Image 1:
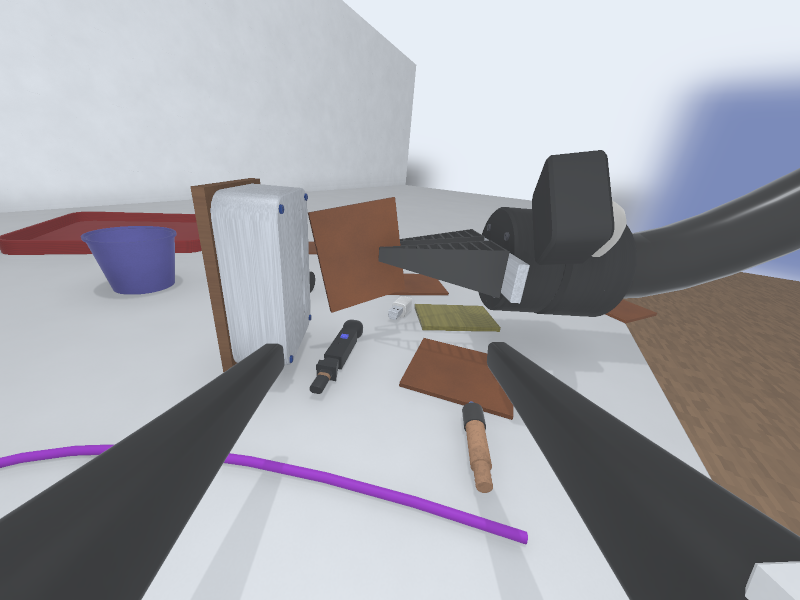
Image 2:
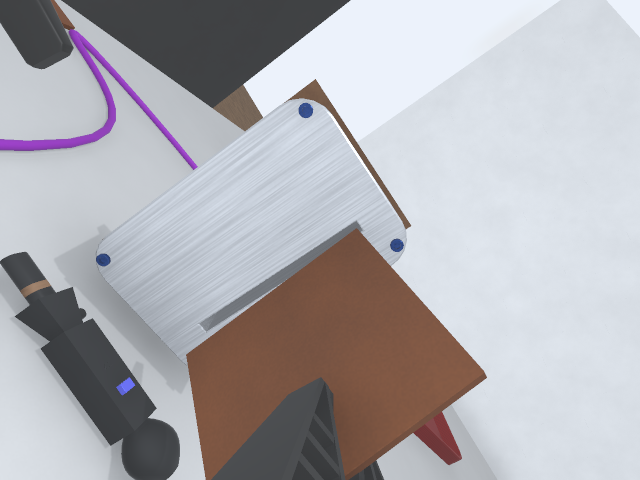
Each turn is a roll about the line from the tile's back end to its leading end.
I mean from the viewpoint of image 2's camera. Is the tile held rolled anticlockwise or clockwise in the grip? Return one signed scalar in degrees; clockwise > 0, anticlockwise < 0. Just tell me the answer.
-3

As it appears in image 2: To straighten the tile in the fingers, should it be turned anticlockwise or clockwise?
clockwise
